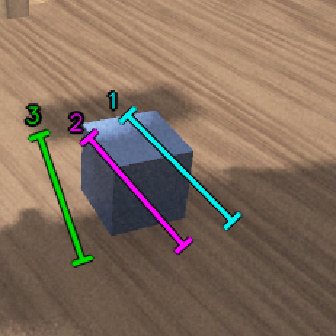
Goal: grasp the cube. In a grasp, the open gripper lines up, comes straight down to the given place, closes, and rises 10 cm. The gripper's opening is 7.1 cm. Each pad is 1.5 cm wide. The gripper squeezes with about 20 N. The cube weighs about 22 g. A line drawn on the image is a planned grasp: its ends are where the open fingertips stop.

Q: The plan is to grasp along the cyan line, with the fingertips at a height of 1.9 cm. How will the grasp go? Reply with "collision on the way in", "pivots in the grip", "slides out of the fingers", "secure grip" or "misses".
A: secure grip
